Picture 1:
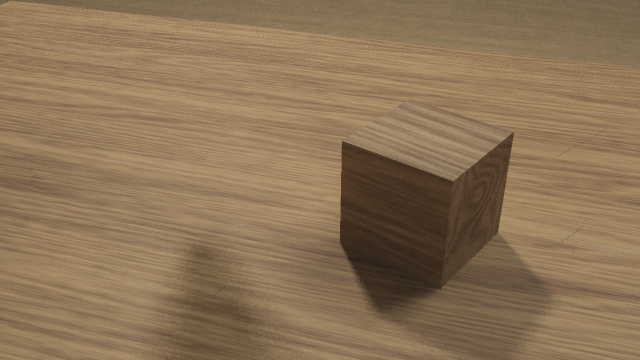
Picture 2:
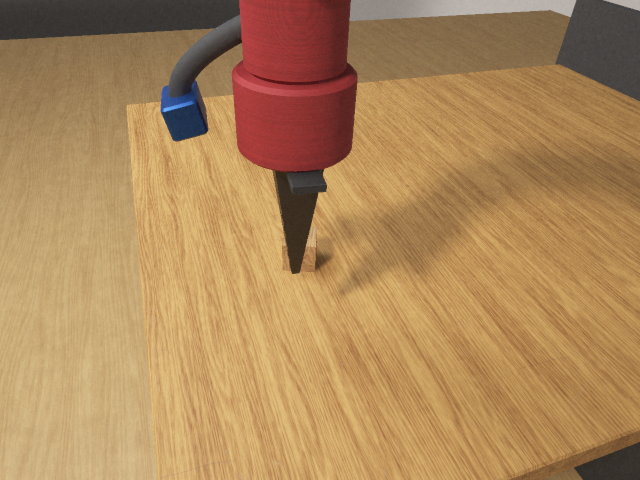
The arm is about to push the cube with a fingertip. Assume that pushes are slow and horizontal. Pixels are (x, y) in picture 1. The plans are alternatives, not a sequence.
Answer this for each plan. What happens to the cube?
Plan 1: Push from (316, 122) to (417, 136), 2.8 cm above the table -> It slides, and turns clockwise by about 20° (seen from above).
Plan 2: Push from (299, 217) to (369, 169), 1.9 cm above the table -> It slides, and turns clockwise by about 35° (seen from above).
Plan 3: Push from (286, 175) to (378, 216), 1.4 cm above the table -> It slides, and turns counterclockwise by about 35° (seen from above).
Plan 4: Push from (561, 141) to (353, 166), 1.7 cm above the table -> It slides, and turns counterclockwise by about 45° (seen from above).
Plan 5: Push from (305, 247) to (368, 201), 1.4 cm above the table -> It slides, and turns clockwise by about 15° (seen from above).
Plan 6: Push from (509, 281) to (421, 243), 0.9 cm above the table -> It slides, and turns clockwise by about 25° (seen from above).
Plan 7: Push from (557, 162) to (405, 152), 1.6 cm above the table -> It slides, and turns counterclockwise by about 15° (seen from above).
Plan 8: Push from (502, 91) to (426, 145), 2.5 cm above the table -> It slides, and turns counterclockwise by about 15° (seen from above).
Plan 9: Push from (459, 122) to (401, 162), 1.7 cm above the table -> It slides, and turns counterclockwise by about 20° (seen from above).
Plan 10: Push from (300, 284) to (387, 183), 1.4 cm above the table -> It slides, and turns clockwise by about 35° (seen from above).
